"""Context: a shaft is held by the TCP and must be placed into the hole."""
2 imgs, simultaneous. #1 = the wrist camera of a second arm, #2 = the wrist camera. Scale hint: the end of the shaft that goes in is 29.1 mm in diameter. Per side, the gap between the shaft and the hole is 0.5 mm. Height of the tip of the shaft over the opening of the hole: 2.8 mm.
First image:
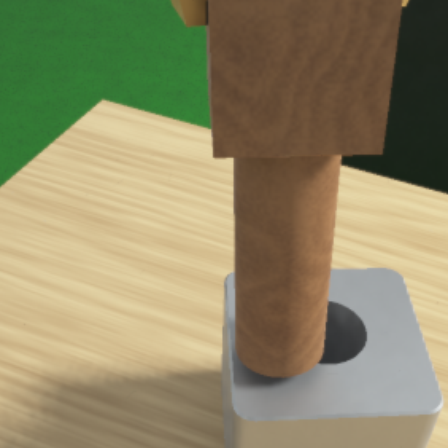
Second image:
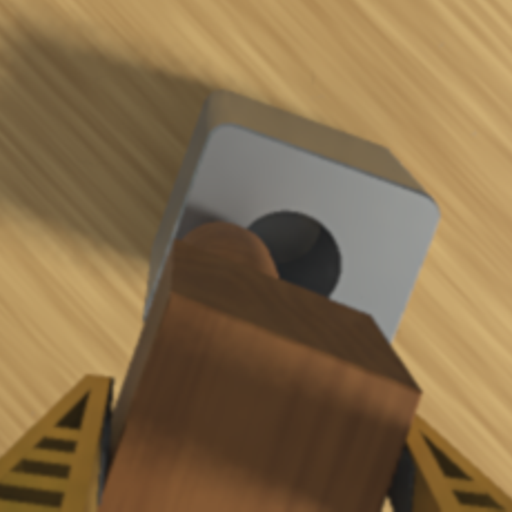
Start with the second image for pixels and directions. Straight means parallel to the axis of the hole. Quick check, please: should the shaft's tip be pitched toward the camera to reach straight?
Yes

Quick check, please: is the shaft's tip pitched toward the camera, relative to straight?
No

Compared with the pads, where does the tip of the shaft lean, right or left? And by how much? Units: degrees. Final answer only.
0°
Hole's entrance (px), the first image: [323, 330]
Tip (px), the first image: [279, 346]
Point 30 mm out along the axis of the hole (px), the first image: [335, 266]
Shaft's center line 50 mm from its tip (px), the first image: [284, 216]
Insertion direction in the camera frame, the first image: [-0.07, 0.71, 0.70]
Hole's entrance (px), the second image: [287, 262]
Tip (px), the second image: [221, 273]
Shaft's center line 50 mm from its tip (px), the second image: [230, 327]
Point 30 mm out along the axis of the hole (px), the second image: [299, 304]
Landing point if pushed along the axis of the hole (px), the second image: [221, 270]
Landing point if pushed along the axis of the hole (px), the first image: [278, 351]
